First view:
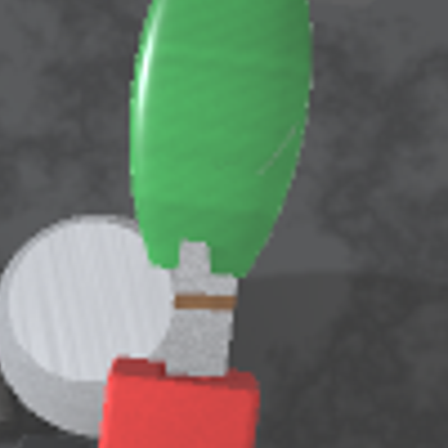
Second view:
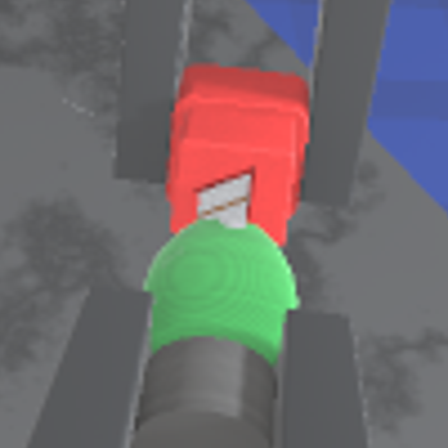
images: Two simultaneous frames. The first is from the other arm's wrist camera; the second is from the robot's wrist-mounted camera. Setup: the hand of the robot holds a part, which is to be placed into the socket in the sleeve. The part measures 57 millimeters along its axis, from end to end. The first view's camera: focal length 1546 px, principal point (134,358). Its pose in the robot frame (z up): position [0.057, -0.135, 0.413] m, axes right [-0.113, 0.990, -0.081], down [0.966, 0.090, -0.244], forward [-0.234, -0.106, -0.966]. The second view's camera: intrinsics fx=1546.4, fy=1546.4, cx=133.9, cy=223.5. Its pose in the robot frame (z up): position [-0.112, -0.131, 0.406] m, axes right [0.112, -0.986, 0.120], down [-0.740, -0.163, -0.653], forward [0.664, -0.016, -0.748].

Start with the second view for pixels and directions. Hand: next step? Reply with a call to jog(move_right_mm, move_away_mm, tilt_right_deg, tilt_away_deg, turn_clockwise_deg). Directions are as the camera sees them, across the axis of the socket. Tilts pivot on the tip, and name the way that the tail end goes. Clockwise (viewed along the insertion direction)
jog(0.0, 0.0, 0, 0, 0)
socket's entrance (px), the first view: (184,373)
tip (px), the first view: (184,371)
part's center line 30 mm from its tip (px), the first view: (223,67)
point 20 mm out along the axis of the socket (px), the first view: (210,172)
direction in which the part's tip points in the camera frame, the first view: [-0.12, 0.98, 0.14]
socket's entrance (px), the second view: (231,195)
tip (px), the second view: (231,195)
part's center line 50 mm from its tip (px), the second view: (206,411)
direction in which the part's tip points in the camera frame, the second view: [0.11, -0.44, 0.89]
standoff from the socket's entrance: 0.000 m
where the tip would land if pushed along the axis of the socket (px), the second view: (231,195)
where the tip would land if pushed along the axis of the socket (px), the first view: (184,373)
